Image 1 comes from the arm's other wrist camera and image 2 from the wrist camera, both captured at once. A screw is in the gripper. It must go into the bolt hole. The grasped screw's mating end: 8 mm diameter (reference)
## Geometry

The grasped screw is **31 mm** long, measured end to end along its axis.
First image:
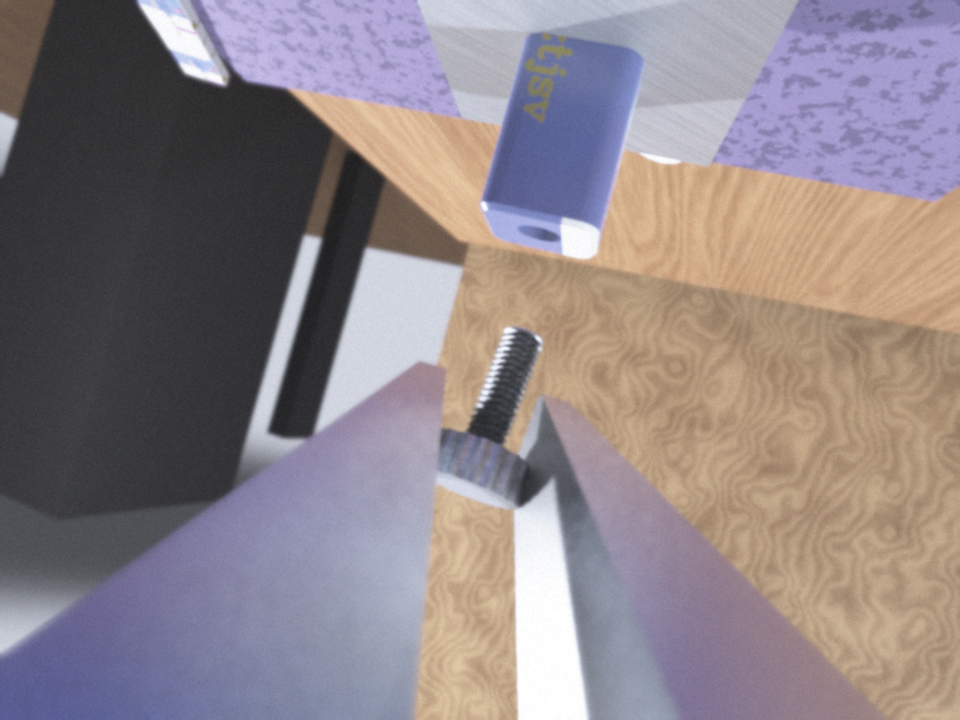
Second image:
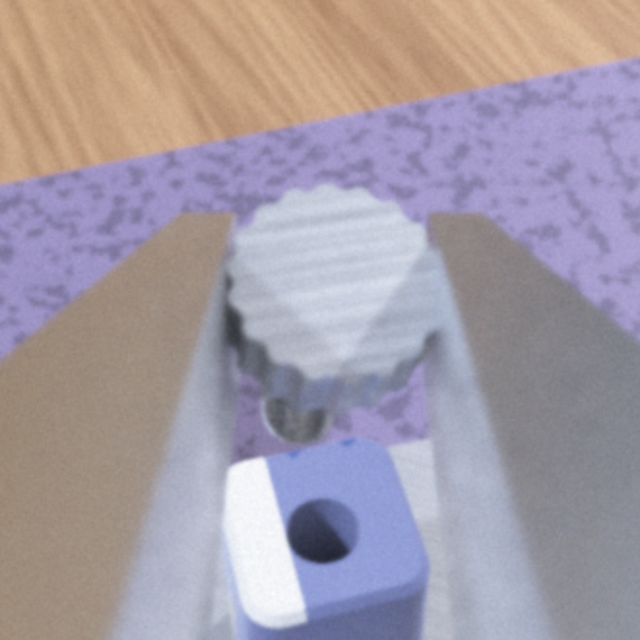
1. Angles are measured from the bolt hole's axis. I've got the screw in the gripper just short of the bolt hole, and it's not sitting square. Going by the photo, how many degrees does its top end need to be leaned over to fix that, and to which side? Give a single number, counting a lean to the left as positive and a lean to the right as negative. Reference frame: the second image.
7.3°
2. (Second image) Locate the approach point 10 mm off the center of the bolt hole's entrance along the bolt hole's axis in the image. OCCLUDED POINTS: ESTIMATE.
x=322, y=480
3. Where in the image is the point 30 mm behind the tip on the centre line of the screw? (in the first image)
x=468, y=484
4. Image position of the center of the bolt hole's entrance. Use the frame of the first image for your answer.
x=539, y=233
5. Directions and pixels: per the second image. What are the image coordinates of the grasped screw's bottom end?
x=297, y=411
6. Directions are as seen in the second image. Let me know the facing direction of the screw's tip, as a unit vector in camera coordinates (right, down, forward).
[-0.14, 0.53, 0.84]
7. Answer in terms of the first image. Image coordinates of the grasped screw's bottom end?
x=524, y=336
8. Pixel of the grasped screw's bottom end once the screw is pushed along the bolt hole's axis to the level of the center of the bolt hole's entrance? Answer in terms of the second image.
x=300, y=511
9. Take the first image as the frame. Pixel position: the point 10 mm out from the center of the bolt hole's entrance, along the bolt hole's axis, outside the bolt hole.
x=525, y=285
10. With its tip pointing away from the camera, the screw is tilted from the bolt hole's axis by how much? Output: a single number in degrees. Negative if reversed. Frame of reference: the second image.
+16.4
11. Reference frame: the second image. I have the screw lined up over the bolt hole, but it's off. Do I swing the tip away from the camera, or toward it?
Toward the camera.
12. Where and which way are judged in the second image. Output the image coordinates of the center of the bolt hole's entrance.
x=322, y=530
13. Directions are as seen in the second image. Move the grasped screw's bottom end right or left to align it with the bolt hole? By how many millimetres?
right, 2.5 mm
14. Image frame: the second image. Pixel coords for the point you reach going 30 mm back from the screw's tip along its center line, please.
x=336, y=283
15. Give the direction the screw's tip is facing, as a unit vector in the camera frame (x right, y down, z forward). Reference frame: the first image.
[0.35, -0.88, 0.32]
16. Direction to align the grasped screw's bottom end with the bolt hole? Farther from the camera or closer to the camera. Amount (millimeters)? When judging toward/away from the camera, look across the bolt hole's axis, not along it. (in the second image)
closer, 2.6 mm
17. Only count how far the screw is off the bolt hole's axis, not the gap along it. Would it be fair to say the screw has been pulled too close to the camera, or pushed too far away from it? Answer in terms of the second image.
pushed
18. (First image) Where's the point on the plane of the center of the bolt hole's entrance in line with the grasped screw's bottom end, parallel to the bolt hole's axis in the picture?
x=549, y=240
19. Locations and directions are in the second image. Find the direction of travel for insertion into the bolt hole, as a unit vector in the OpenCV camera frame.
[0.00, 0.75, 0.66]
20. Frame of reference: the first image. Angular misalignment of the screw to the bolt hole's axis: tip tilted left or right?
right
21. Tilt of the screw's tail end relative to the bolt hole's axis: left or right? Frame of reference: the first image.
left
